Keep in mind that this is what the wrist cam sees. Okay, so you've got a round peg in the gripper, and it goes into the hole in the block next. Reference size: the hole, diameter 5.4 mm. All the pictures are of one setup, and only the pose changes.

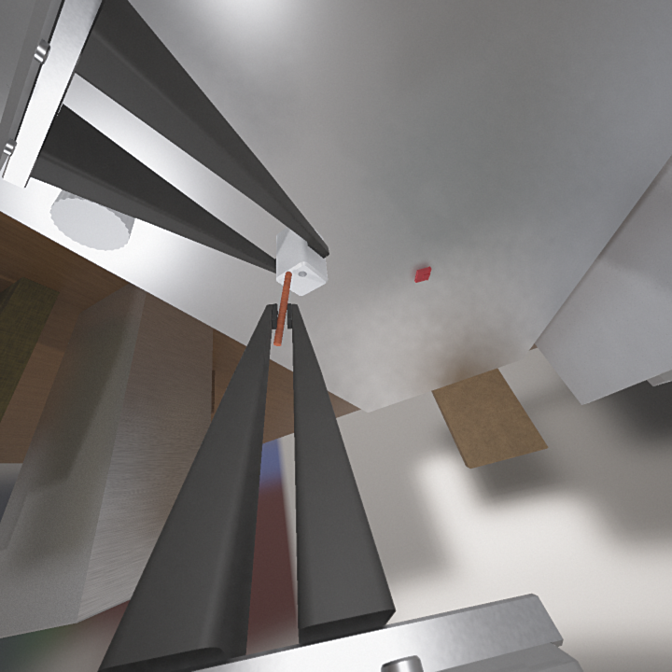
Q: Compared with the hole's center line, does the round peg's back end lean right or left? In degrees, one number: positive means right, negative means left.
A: -8.4
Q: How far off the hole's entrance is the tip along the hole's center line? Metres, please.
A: 0.002 m

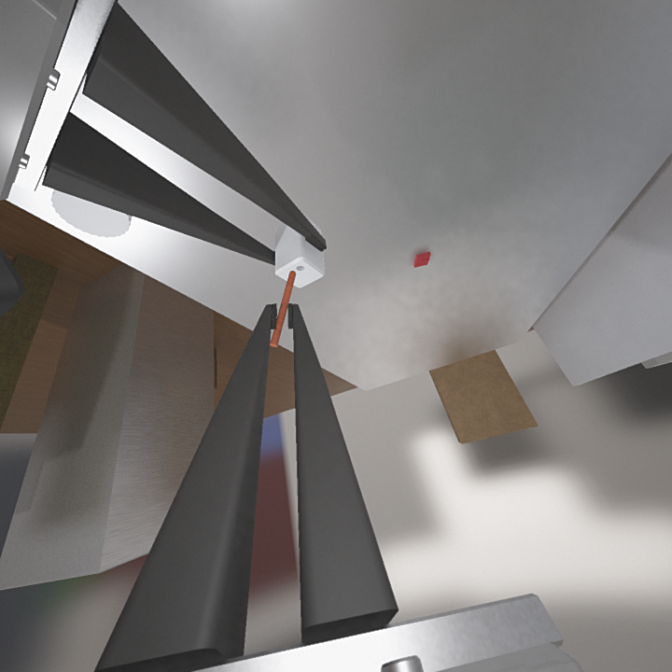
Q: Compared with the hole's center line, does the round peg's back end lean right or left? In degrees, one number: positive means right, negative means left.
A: -13.9
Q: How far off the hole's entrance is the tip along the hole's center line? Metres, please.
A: 0.009 m

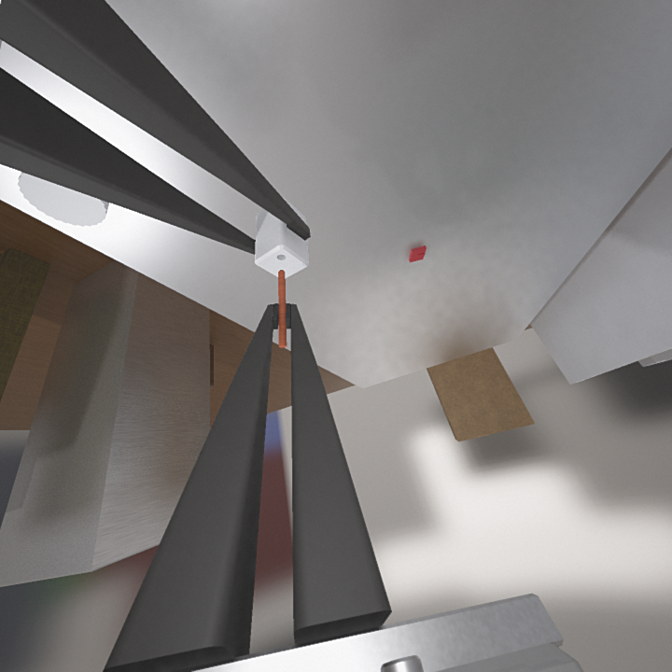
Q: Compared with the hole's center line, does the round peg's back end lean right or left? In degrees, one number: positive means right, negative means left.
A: 0.2
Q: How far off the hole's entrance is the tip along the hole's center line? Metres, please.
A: 0.009 m

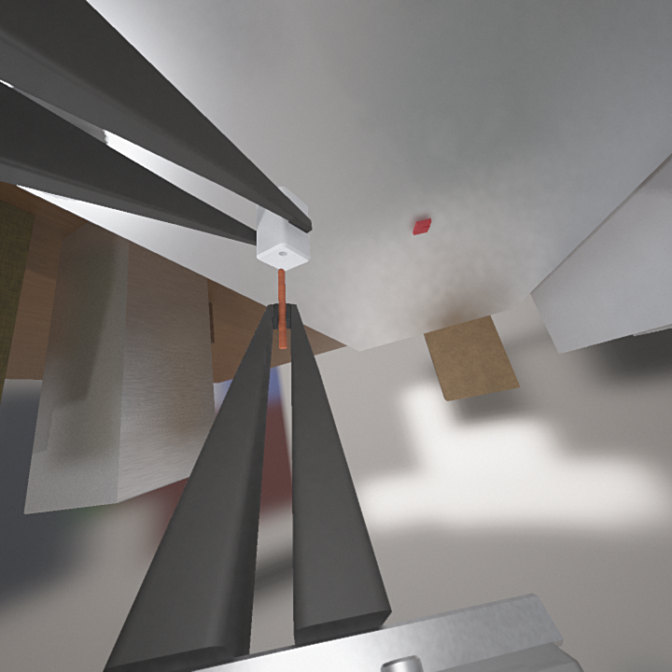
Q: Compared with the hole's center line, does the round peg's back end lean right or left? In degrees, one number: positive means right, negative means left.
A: 0.1
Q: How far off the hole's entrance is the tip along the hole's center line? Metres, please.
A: 0.011 m

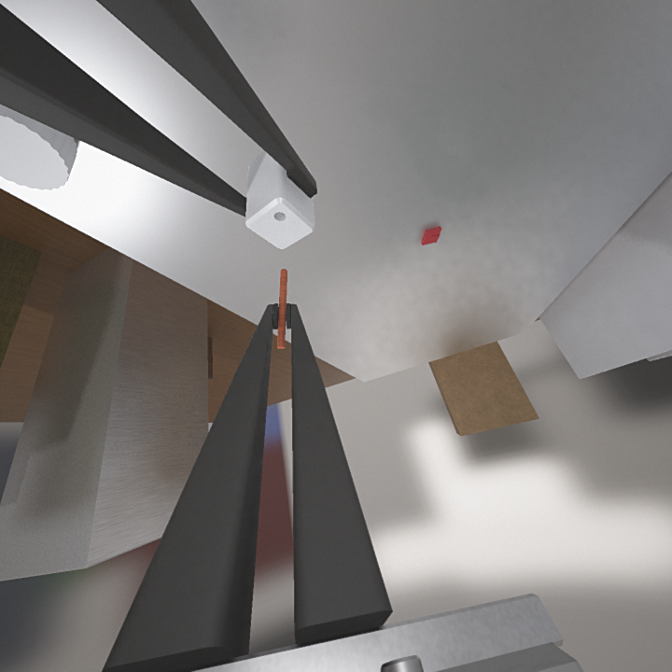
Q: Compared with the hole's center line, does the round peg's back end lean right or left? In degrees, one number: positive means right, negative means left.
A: -2.9
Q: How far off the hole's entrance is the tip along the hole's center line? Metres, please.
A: 0.005 m

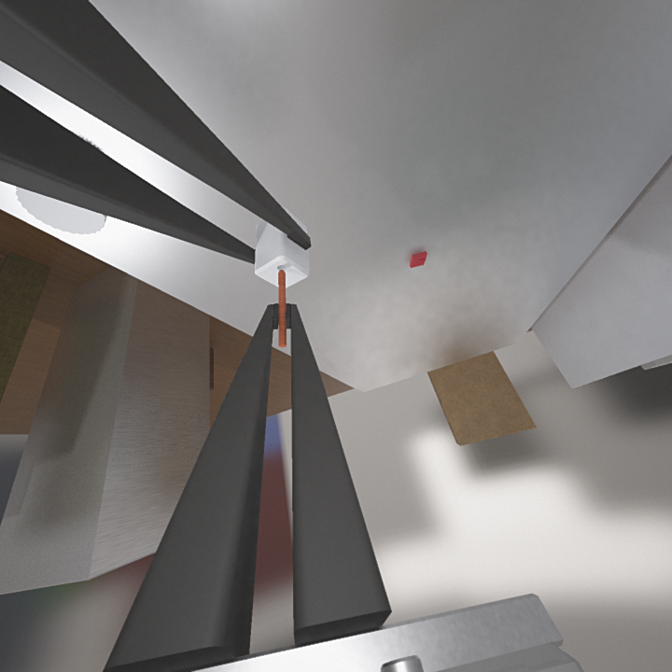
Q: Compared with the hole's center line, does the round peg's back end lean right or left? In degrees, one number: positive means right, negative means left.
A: 0.0
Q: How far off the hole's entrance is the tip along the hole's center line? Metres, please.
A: 0.002 m

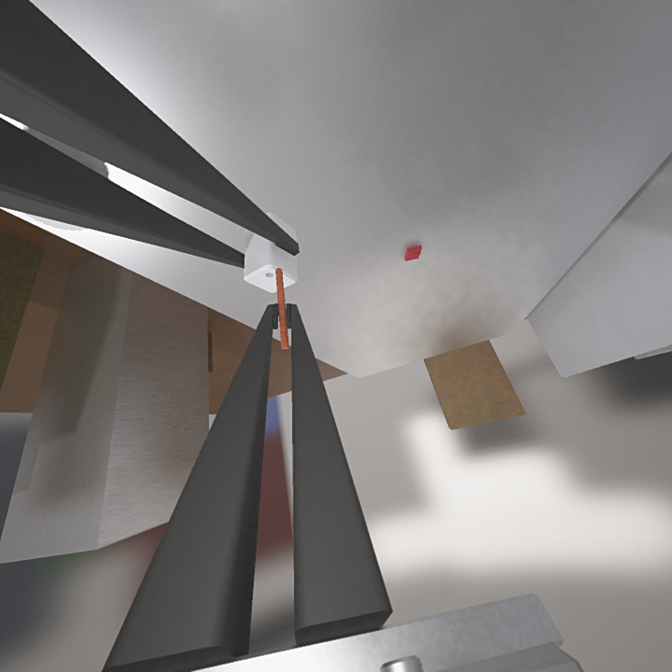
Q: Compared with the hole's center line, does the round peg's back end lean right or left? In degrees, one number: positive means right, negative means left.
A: 3.8
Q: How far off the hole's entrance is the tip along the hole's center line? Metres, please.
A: 0.001 m

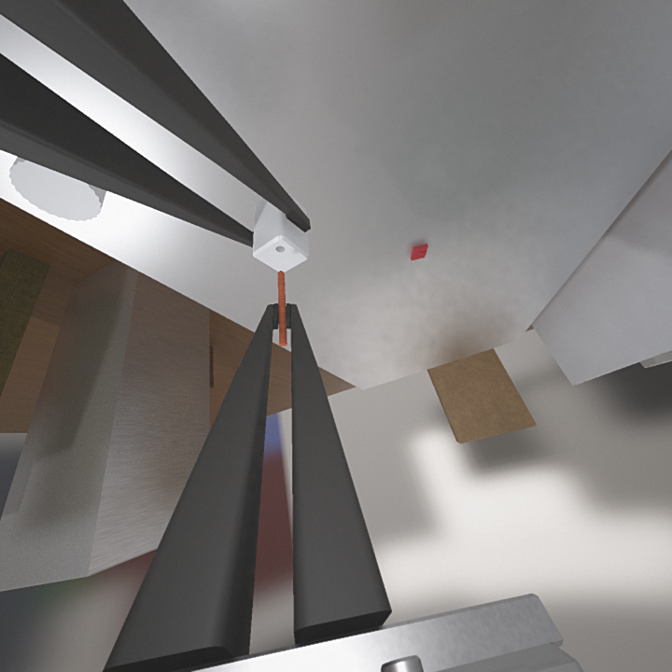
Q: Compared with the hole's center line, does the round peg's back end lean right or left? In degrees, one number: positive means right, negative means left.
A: 0.9
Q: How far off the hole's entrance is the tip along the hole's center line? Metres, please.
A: 0.009 m
